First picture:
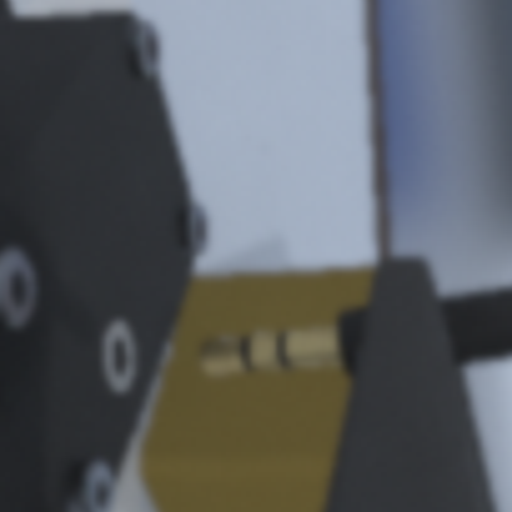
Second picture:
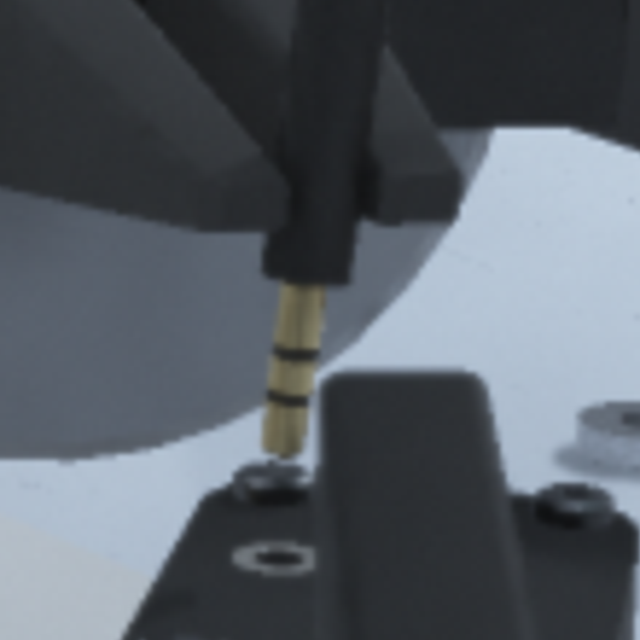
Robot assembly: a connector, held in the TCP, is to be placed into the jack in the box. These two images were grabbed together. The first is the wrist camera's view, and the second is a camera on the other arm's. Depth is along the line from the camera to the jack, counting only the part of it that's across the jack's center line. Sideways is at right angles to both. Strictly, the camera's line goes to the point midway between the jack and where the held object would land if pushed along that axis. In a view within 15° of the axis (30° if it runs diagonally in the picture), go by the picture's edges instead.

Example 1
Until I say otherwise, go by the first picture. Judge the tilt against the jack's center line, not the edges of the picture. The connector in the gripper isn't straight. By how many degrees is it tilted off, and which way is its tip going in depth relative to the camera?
5°, tip away from the camera
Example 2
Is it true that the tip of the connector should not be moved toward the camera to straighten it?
No
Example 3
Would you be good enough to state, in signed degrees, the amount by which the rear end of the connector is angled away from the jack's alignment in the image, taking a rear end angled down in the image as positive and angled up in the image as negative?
-3°
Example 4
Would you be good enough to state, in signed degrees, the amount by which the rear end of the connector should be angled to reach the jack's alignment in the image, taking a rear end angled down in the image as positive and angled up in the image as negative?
+3°
